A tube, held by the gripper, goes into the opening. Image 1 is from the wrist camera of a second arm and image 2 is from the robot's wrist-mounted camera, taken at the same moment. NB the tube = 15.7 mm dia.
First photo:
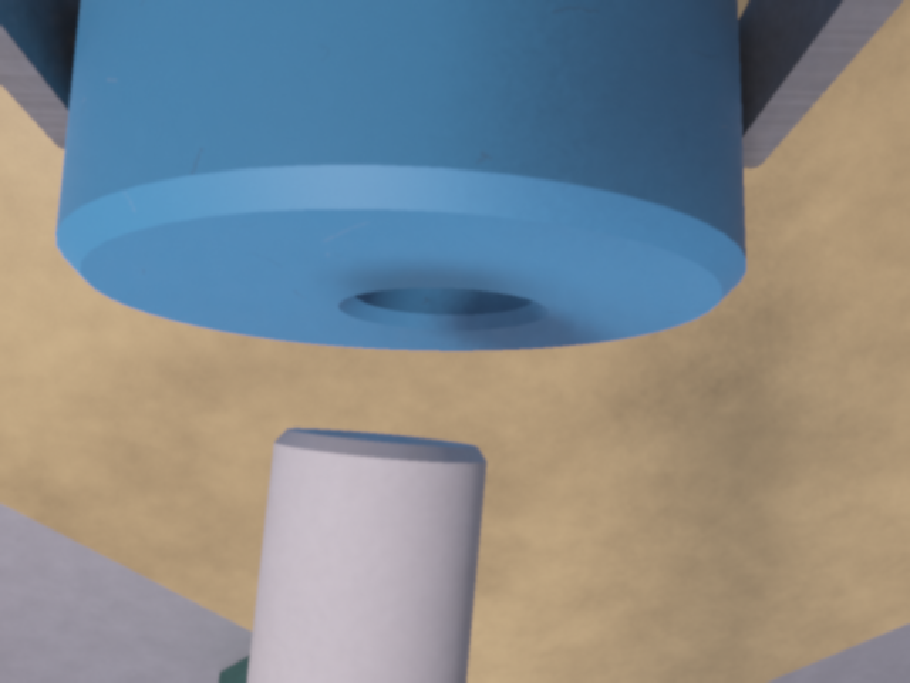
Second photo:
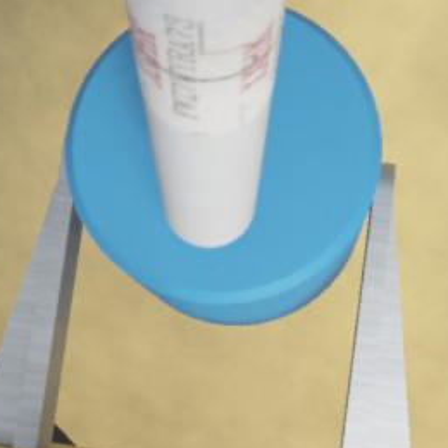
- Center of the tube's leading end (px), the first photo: (383, 437)
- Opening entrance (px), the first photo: (443, 311)
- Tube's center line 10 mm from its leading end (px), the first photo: (369, 574)
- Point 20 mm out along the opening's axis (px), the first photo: (437, 522)
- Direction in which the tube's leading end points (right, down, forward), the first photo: [0.10, -0.99, 0.08]
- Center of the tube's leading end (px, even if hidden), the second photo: (209, 204)
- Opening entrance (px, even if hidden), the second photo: (204, 128)
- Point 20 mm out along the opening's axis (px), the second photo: (194, 95)
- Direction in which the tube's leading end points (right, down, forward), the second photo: [-0.01, 0.27, 0.96]
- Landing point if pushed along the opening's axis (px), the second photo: (215, 218)
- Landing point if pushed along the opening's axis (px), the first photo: (389, 266)
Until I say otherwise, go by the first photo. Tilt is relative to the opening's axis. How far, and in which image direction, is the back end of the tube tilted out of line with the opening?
4° to the left
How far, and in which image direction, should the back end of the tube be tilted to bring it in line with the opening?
4° to the right
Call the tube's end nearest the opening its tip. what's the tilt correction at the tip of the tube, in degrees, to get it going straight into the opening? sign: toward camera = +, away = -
-5°
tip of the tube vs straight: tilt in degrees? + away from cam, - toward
-5°
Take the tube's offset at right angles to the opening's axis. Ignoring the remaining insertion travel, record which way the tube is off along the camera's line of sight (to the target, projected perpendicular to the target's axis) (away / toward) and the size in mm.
Toward, 16.7 mm
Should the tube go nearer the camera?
No
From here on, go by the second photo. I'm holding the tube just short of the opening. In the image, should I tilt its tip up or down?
Up
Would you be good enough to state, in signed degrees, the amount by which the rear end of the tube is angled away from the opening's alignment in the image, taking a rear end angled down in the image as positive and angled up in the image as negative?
-4°
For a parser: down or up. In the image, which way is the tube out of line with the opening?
down
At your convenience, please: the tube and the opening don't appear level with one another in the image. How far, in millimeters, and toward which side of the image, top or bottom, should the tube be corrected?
Toward the top, 17.3 mm
